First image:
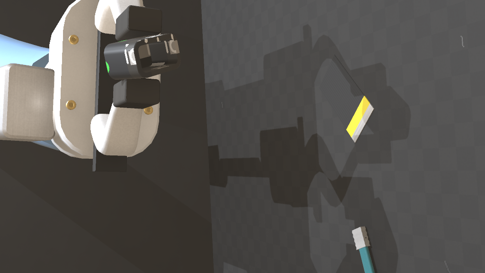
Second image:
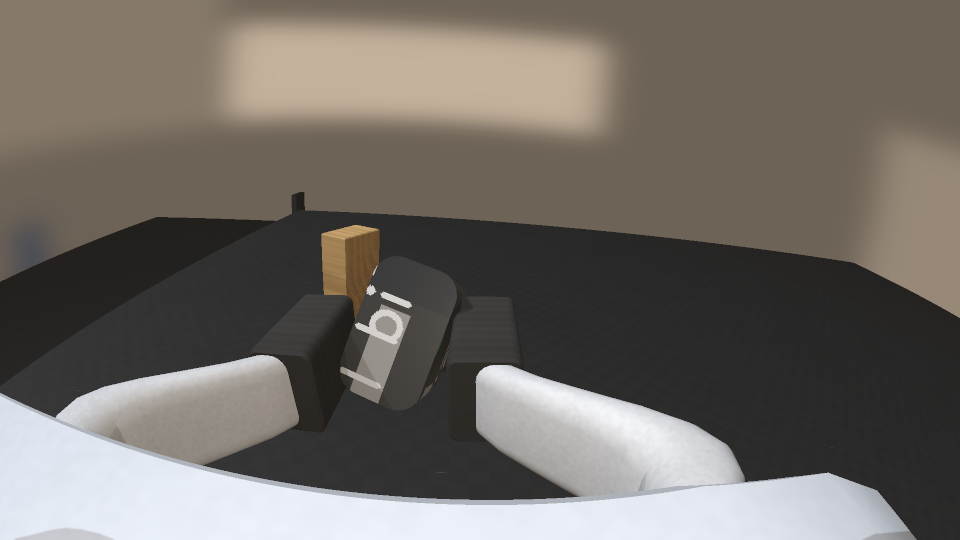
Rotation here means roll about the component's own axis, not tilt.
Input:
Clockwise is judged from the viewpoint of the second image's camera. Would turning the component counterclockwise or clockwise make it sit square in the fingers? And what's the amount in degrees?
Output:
21° counterclockwise
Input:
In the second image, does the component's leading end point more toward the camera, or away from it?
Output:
Away
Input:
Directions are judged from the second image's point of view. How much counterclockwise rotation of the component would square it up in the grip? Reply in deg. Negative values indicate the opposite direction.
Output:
21
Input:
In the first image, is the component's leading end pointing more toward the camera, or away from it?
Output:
Toward
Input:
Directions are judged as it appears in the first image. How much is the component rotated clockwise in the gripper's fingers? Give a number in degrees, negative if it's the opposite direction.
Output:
-21
